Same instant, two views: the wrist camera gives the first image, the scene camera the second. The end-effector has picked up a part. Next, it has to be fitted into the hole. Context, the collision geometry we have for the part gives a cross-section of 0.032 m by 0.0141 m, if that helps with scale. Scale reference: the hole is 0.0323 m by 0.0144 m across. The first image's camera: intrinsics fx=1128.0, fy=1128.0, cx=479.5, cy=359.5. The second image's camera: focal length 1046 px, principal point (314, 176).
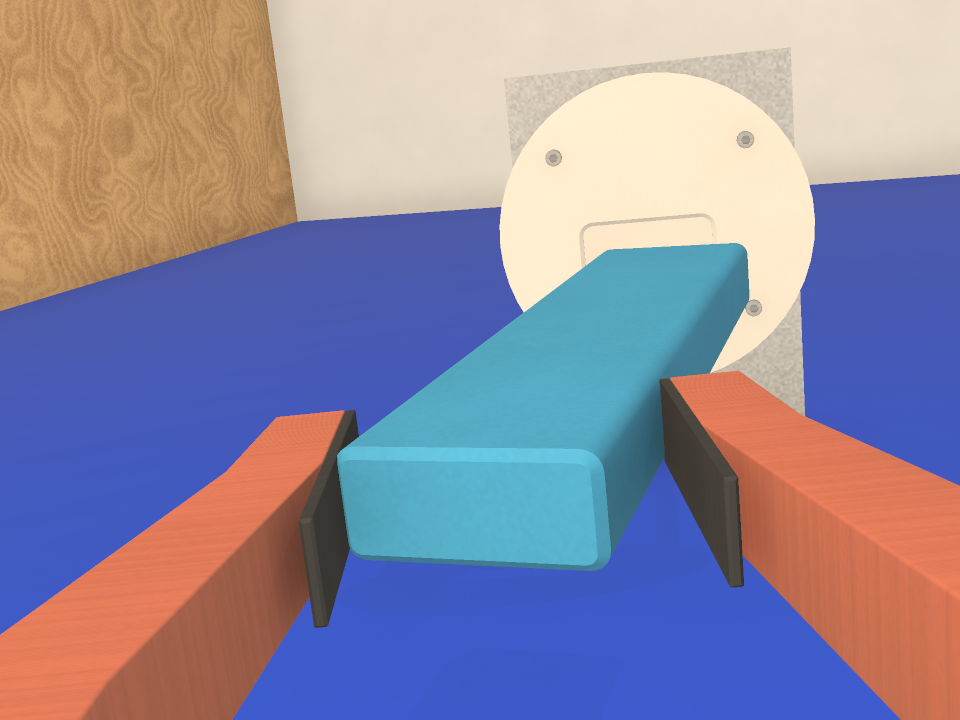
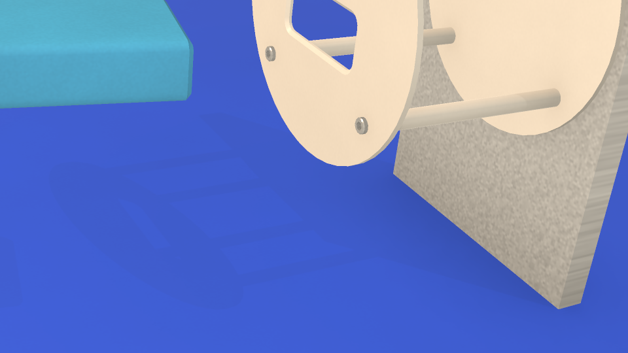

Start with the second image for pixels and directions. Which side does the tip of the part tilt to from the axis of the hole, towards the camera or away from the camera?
Towards
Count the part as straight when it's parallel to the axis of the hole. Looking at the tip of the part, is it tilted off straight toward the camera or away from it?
Toward
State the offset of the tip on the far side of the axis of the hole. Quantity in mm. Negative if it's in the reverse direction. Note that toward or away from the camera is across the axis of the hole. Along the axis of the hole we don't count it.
-5
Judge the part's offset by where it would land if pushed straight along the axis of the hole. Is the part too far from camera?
No
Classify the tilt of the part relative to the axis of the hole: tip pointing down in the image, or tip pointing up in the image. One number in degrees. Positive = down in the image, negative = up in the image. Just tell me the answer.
4
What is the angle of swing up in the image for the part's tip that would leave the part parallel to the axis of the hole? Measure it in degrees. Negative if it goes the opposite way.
4
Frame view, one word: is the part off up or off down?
down
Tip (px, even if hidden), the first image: (674, 277)
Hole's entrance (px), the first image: (648, 250)
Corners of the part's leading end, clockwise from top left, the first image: (606, 254), (742, 247), (744, 301), (610, 305)
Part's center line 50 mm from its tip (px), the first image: (625, 331)
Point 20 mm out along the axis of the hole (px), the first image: (647, 262)
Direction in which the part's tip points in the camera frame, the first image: [0.33, -0.26, 0.91]
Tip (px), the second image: (177, 46)
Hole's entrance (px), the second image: (318, 23)
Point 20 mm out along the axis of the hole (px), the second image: (247, 29)
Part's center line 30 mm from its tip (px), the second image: (42, 50)
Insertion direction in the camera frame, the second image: [0.86, -0.15, 0.48]
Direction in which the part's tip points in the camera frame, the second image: [0.94, -0.07, 0.33]
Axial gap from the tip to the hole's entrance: 41 mm
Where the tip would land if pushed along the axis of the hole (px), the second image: (330, 32)
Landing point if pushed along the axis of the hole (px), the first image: (671, 249)
